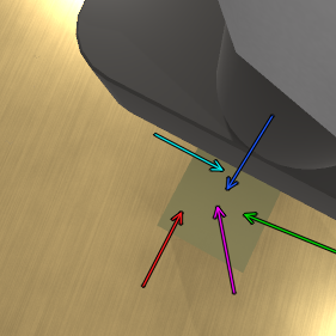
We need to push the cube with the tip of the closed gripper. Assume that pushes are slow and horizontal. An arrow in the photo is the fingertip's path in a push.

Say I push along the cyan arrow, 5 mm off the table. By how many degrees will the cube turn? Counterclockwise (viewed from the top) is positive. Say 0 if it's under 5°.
-33
